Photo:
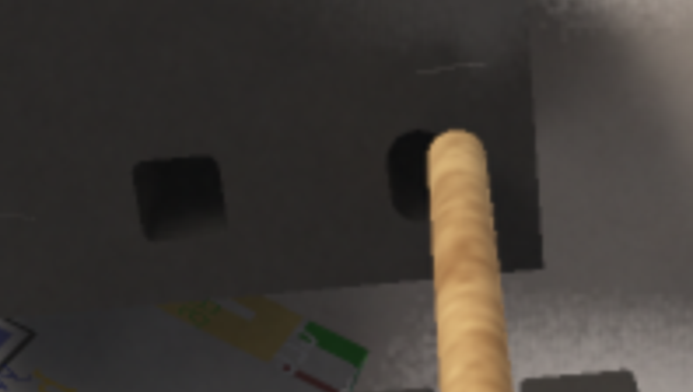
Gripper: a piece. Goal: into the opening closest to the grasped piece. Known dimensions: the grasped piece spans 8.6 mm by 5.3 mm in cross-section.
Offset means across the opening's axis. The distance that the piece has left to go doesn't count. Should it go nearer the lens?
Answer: No

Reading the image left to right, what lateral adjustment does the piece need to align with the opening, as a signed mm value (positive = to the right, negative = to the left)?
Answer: -3.6 mm
